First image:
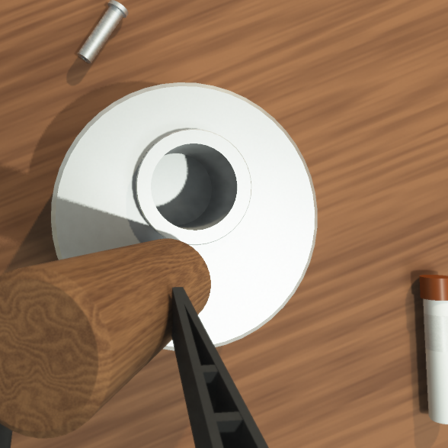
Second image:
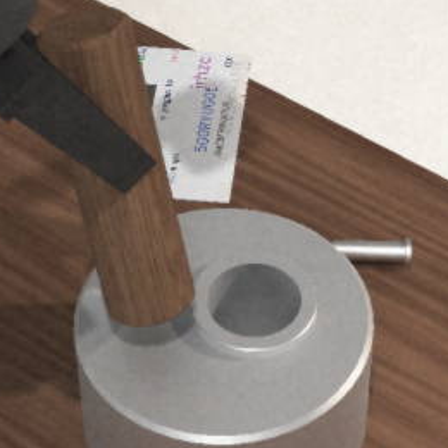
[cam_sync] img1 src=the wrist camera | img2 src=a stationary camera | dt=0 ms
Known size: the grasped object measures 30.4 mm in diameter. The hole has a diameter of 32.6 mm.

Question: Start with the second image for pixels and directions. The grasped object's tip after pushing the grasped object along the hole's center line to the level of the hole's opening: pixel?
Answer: [153, 320]
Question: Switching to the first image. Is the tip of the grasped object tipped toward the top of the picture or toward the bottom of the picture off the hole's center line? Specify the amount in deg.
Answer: 1 degree down
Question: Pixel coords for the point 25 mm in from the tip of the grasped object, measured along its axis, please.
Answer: [150, 290]
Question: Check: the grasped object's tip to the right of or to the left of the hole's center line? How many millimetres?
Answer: 10.7 mm left
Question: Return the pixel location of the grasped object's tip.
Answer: [169, 280]
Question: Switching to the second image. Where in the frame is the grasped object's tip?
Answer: [152, 304]
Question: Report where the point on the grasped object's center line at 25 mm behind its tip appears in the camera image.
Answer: [136, 242]
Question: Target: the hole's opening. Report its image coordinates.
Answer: [254, 299]
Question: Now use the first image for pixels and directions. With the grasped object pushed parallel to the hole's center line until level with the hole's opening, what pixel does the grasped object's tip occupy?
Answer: [166, 277]
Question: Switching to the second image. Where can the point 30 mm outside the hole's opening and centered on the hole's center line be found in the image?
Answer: [254, 242]
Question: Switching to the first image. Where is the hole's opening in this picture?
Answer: [194, 186]
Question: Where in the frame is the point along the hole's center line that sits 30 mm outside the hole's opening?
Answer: [211, 184]
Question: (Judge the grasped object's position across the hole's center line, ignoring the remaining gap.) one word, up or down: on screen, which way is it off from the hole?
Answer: down
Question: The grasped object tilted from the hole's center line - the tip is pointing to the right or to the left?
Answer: right
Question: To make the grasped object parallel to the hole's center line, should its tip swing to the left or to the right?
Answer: left
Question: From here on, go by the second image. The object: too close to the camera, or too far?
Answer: Too close
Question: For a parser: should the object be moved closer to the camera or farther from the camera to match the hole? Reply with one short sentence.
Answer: It should be moved farther from the camera.
